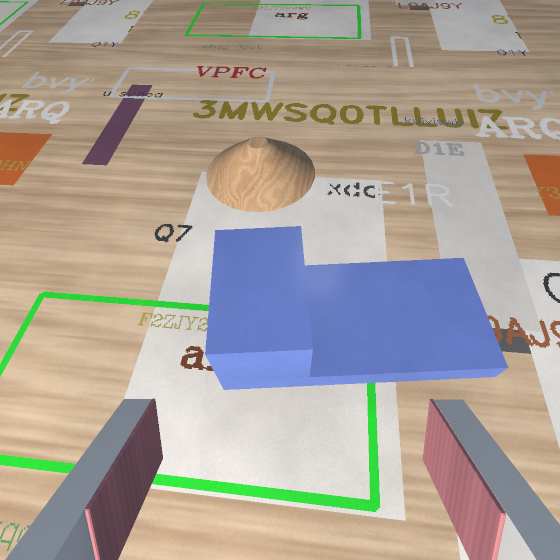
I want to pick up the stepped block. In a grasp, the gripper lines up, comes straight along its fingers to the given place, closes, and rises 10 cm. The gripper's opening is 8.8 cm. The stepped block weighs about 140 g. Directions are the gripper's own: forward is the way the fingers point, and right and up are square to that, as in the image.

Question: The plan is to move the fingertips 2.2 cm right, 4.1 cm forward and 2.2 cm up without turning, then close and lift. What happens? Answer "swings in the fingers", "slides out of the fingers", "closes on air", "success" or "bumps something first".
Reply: bumps something first

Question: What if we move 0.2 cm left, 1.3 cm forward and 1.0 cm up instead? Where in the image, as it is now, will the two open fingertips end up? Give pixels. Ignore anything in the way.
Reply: (162, 382) and (409, 382)

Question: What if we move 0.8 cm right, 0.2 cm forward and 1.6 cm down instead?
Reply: (187, 464) and (441, 465)

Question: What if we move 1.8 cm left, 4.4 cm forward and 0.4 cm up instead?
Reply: (154, 354) and (350, 353)
